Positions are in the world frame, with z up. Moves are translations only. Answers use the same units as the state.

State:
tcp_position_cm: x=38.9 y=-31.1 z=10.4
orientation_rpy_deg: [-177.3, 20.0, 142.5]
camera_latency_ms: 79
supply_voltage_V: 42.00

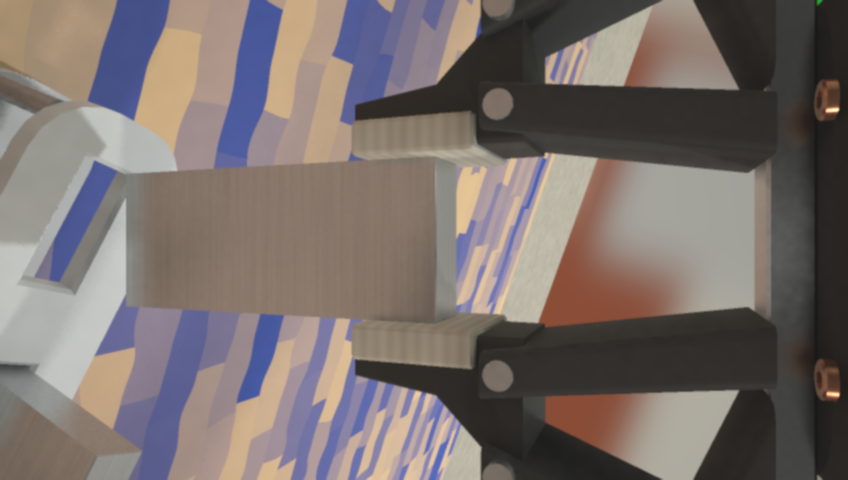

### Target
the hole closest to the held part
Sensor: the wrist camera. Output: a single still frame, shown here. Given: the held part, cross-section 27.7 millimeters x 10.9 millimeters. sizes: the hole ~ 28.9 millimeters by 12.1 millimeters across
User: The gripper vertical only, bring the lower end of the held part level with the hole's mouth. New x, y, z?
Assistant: x=38.9 y=-31.1 z=9.0
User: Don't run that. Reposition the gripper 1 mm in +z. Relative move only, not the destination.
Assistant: x=0.0 y=0.0 z=0.1
